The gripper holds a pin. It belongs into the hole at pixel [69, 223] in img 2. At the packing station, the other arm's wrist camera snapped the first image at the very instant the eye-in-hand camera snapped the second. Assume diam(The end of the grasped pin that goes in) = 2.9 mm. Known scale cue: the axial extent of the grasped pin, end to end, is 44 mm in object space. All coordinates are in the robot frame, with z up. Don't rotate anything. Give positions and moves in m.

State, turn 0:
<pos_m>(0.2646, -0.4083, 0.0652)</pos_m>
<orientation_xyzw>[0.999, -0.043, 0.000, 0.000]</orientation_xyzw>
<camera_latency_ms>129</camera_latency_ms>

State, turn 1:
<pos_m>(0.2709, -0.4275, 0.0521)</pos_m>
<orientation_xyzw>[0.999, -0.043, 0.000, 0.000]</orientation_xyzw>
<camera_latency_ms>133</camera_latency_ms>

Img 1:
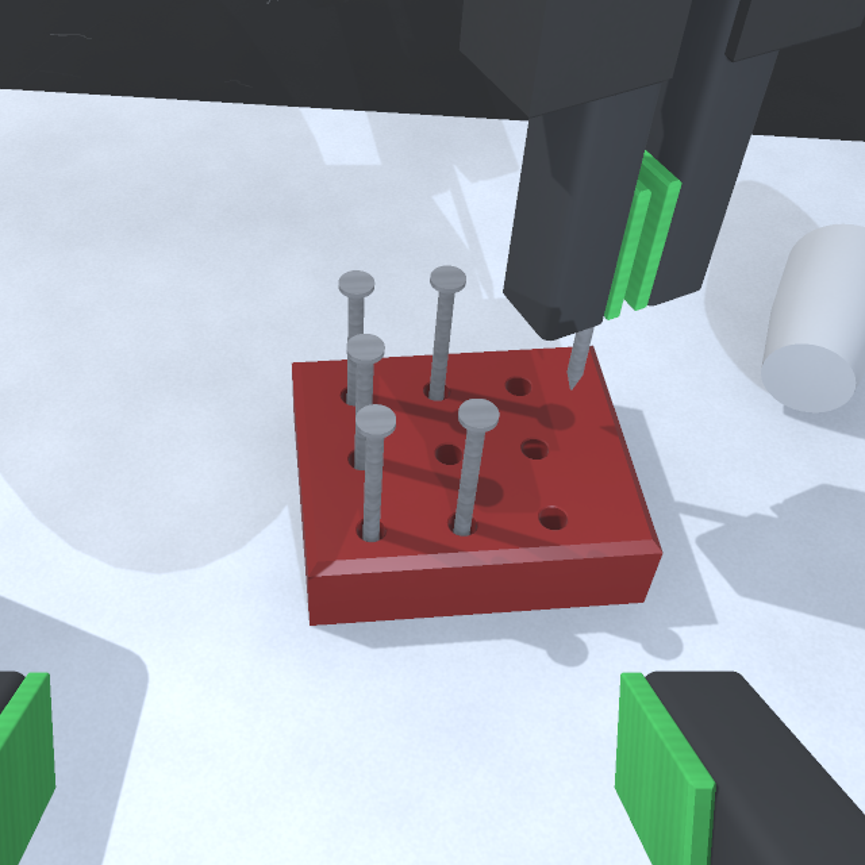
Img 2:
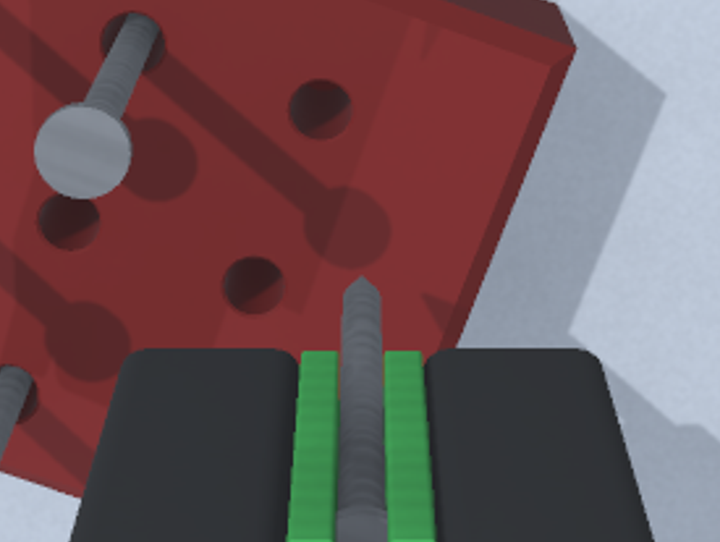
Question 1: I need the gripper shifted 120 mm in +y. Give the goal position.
(0.2709, -0.3075, 0.0521)
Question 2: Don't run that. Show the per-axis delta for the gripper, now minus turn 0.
(0.0063, -0.0192, -0.0131)
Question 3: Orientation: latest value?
[0.999, -0.043, 0.000, 0.000]
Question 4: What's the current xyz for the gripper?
(0.2709, -0.4275, 0.0521)
